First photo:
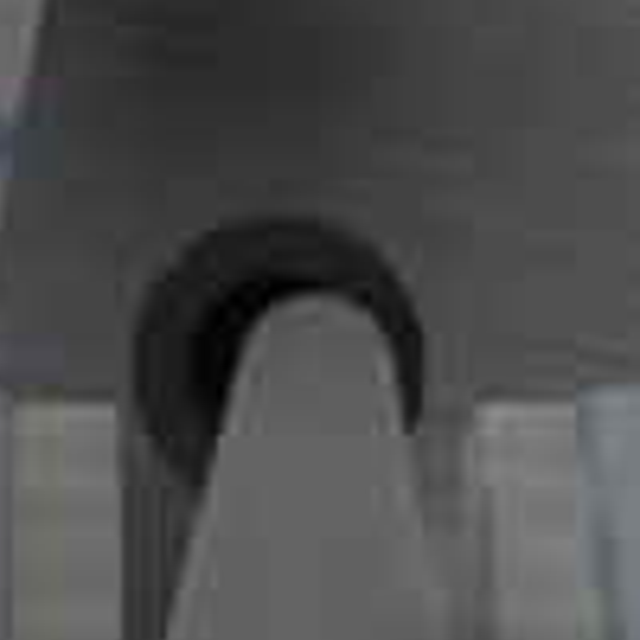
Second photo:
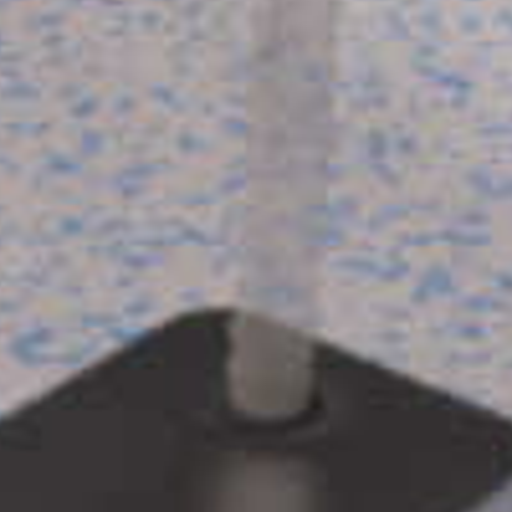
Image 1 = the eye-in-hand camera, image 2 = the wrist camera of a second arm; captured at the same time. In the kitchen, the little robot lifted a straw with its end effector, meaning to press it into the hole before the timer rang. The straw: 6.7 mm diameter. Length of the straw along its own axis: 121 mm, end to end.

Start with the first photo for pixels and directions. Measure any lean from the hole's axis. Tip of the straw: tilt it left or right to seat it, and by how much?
Left by 2°
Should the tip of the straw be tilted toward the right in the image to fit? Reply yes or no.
no
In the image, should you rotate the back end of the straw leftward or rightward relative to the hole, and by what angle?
Rightward, 2°
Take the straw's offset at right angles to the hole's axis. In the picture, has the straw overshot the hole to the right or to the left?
It has overshot to the right.
